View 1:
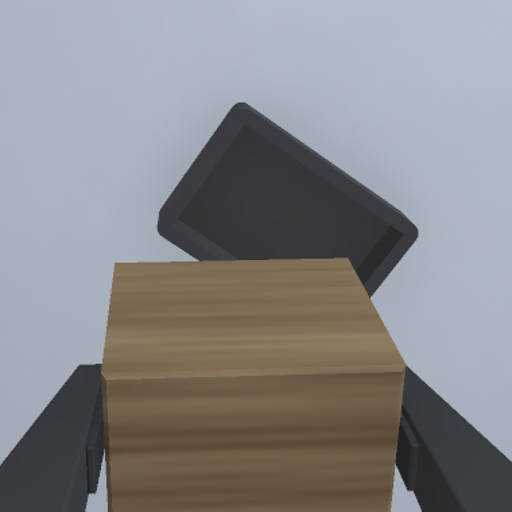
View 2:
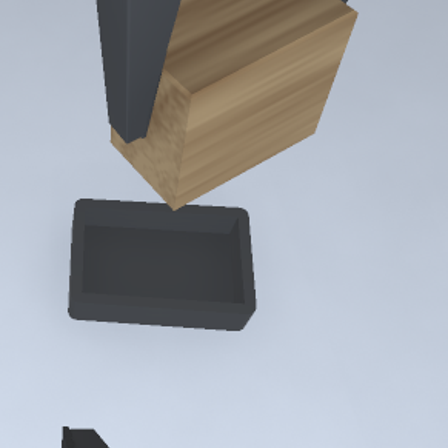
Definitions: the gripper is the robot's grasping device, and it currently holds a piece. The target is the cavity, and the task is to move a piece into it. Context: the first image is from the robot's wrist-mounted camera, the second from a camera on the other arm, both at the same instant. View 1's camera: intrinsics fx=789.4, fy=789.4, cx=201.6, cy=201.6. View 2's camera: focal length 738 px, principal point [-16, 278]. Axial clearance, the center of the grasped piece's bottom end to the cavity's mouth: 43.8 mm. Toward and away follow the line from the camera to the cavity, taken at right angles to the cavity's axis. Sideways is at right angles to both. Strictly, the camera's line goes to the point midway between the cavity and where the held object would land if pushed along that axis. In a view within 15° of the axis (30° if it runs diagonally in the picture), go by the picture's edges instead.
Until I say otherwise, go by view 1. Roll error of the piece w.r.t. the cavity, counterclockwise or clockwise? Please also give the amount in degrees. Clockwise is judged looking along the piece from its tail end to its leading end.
Counterclockwise, 35 degrees
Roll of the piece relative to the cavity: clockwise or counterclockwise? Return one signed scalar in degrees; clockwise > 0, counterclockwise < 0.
-35
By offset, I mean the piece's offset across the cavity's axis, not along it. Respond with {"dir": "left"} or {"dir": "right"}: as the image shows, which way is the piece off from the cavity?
{"dir": "left"}
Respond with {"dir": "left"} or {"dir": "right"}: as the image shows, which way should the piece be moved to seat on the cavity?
{"dir": "right"}
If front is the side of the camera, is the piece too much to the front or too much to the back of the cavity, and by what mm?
Too much to the back, 6 mm.
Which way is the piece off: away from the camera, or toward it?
away
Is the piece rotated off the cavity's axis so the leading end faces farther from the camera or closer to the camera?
Closer
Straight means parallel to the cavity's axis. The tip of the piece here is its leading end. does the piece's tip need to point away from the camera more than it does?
yes
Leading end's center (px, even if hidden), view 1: [230, 323]
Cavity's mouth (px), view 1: [288, 230]
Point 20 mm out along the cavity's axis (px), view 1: [296, 250]
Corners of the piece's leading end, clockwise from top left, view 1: [118, 264], [343, 260], [334, 378], [123, 384]
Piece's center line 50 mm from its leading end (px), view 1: [252, 447]
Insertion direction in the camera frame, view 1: [-0.01, -0.25, 0.97]
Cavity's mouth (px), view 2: [161, 253]
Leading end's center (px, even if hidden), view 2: [210, 140]
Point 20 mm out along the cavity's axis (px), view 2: [171, 226]
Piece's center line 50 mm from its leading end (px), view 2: [233, 21]
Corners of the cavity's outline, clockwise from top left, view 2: [85, 207], [238, 216], [244, 303], [81, 292]
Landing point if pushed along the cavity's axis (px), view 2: [184, 209]
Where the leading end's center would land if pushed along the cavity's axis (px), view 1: [224, 267]
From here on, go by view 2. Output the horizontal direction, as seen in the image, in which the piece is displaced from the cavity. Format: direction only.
right
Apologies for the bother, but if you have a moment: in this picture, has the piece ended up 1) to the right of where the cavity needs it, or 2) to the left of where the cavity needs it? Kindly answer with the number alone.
1
